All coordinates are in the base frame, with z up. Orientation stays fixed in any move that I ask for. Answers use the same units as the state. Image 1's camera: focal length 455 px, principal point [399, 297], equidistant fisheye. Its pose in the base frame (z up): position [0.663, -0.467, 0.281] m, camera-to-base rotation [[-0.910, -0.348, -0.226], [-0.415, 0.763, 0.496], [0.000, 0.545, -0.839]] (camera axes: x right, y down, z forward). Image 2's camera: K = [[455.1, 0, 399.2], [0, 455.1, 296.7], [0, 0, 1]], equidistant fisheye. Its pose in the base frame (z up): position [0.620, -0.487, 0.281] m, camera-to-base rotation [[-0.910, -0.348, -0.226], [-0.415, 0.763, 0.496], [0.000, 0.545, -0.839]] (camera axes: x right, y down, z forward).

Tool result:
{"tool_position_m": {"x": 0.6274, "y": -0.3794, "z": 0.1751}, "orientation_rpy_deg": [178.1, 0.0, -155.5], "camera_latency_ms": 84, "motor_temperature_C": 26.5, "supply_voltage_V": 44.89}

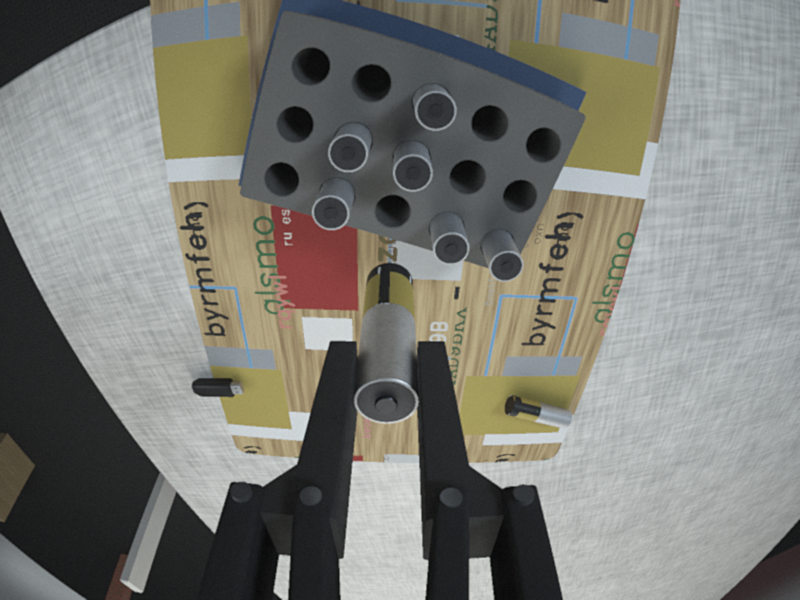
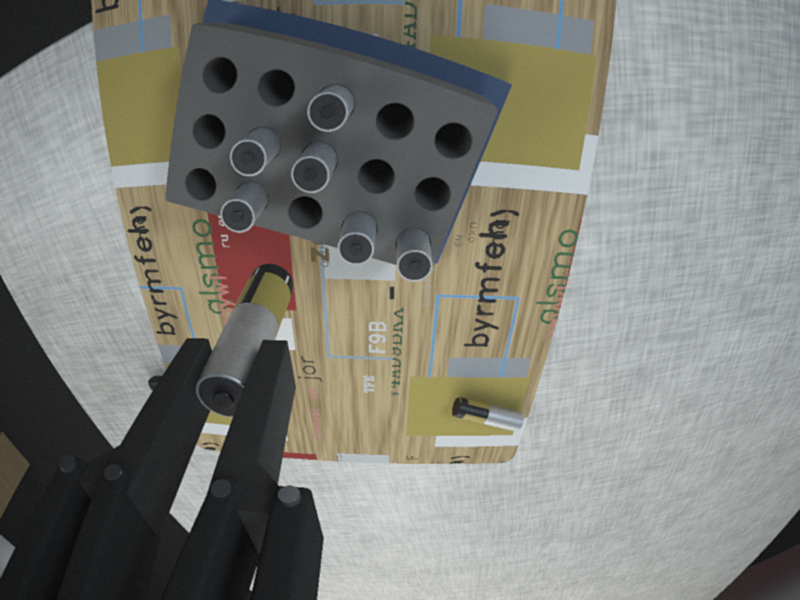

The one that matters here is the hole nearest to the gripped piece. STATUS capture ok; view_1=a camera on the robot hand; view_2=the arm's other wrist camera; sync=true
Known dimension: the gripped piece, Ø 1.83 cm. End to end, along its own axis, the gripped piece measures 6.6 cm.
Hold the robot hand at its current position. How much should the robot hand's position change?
{"x": 0.0000, "y": 0.0000, "z": 0.0000}
